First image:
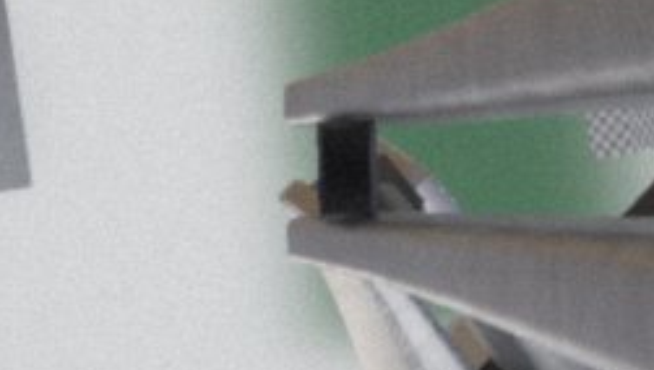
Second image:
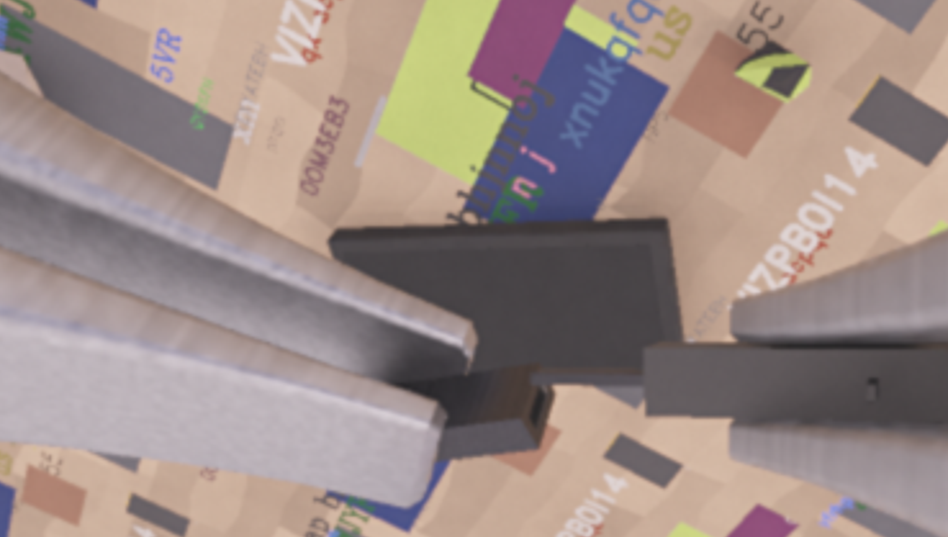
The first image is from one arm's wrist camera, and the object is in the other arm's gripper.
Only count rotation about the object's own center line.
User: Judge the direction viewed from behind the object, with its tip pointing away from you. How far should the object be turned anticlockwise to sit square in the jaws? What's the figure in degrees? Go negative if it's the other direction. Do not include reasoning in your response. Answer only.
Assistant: -7
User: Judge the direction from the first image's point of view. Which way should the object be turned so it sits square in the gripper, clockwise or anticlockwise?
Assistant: anticlockwise
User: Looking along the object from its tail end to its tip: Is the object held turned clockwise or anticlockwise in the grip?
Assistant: anticlockwise
